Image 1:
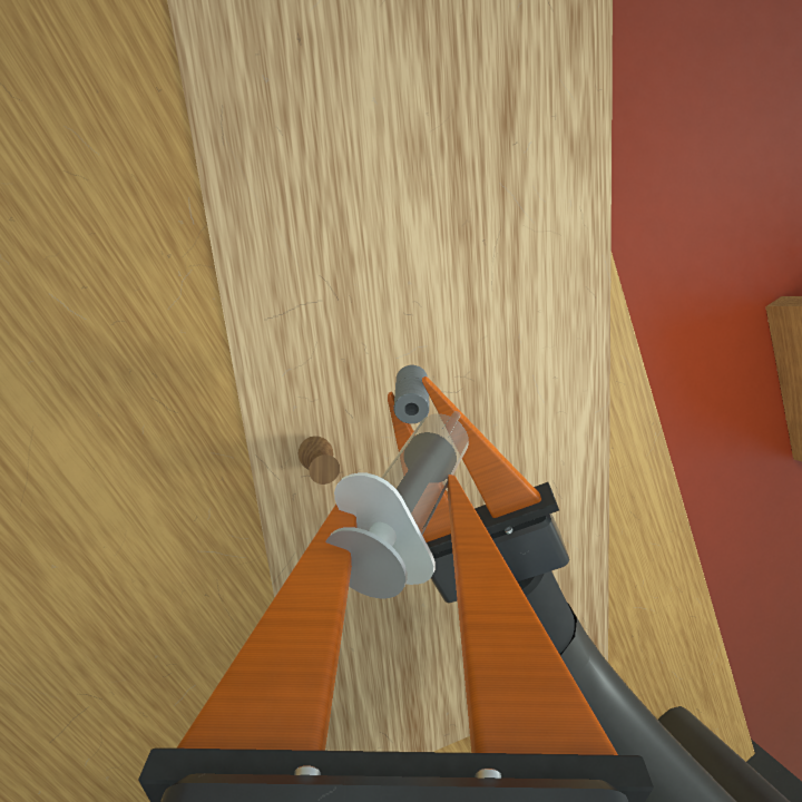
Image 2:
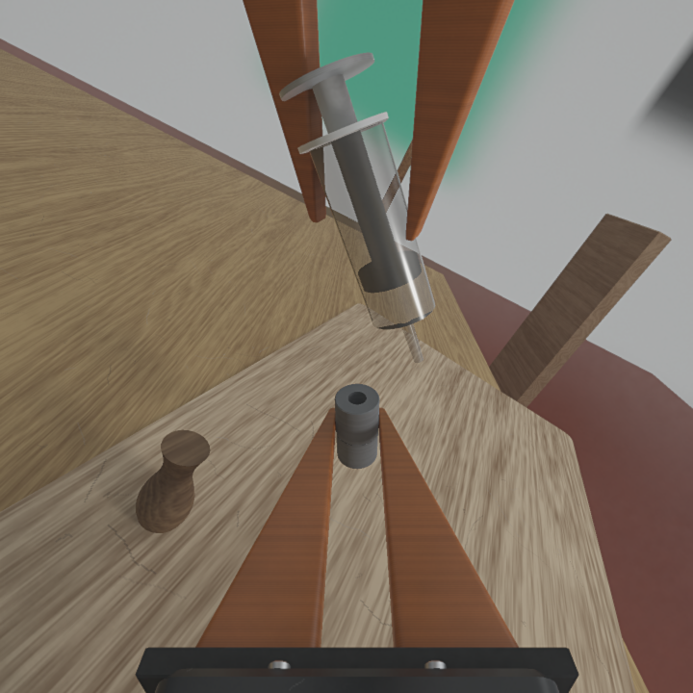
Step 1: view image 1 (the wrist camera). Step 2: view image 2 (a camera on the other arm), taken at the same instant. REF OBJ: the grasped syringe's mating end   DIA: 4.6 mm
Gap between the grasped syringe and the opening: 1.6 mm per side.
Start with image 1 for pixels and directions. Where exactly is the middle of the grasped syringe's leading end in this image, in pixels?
(456, 414)

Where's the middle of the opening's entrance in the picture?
(411, 409)

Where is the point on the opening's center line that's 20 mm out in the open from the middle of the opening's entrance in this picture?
(411, 429)

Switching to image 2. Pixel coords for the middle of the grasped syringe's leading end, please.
(418, 360)

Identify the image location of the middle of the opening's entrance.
(357, 397)

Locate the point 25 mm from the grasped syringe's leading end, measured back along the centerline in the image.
(399, 303)

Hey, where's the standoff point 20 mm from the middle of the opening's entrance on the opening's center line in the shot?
(357, 360)

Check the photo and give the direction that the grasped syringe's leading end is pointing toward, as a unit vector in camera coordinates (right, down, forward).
[0.34, 0.84, 0.42]

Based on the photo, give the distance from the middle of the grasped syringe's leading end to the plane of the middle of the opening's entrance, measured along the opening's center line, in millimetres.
21.0 mm

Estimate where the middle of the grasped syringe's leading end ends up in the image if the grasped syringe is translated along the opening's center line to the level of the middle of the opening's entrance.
(414, 399)

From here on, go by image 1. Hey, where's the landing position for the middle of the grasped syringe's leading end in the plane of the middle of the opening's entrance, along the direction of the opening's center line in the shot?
(453, 393)

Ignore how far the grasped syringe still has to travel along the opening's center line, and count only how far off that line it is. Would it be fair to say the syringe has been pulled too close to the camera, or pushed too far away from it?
pulled

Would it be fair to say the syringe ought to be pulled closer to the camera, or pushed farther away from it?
pushed

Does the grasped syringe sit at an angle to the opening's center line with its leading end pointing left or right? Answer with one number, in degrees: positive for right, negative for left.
22

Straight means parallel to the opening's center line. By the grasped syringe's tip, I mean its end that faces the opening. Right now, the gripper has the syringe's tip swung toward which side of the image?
Right

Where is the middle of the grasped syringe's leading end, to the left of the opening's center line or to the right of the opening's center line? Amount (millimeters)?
right, 22.6 mm

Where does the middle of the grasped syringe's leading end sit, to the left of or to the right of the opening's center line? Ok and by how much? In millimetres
right, 22.6 mm

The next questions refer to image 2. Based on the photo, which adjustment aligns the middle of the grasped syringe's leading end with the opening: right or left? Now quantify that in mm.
left, 23.9 mm

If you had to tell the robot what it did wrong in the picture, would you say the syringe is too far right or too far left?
I'd say it's too far right.
